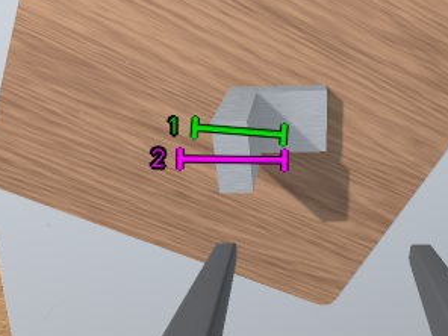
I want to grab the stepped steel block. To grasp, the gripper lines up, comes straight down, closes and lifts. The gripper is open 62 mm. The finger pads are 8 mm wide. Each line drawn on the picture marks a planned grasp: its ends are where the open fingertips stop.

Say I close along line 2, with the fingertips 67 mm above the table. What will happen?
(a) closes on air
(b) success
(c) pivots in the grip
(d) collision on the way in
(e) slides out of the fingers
a
